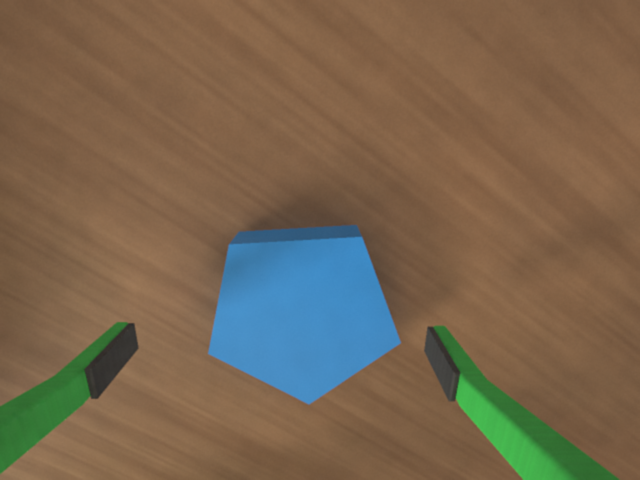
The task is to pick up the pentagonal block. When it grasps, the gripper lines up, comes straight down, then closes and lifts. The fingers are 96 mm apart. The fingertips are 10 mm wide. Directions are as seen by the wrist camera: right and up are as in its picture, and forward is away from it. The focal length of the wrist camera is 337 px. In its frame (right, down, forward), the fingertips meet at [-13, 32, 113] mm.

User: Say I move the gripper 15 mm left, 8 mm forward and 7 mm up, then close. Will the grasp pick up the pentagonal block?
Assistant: No.
